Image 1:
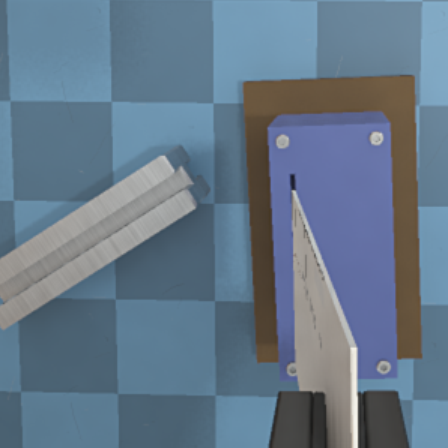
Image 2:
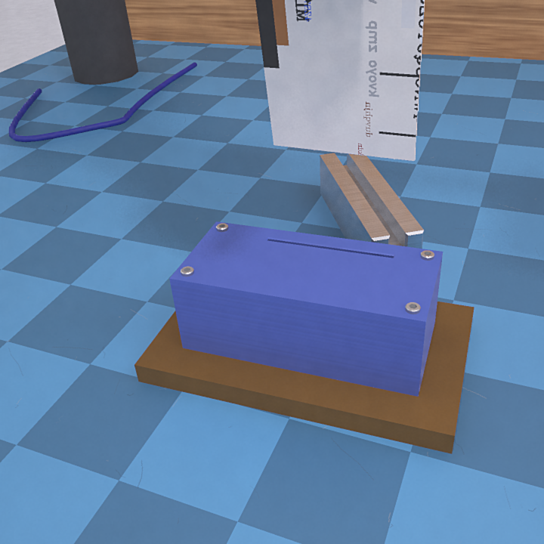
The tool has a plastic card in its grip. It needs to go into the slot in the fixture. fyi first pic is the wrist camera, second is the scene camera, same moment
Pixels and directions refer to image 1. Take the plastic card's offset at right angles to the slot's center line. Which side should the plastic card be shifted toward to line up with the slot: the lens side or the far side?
the far side
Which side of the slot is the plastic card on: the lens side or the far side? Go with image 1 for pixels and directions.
the lens side
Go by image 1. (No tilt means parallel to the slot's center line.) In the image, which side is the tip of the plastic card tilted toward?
Left
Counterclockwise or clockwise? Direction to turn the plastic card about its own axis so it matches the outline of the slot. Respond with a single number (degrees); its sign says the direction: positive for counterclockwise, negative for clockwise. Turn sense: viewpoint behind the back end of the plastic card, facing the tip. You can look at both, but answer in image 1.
1
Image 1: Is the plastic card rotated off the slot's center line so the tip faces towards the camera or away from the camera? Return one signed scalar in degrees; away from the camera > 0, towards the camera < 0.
3
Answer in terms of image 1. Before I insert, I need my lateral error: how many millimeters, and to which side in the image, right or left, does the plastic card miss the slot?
2.1 mm, right
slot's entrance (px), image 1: (295, 244)
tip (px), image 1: (295, 278)
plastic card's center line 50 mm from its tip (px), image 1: (318, 379)
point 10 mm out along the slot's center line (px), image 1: (293, 254)
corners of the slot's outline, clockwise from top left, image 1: (289, 176), (294, 176), (300, 310), (295, 310)
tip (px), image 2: (341, 152)
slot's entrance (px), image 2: (328, 247)
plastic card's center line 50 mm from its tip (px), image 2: (336, 19)
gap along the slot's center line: 45.3 mm
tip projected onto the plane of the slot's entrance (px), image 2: (341, 254)
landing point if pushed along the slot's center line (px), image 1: (303, 227)
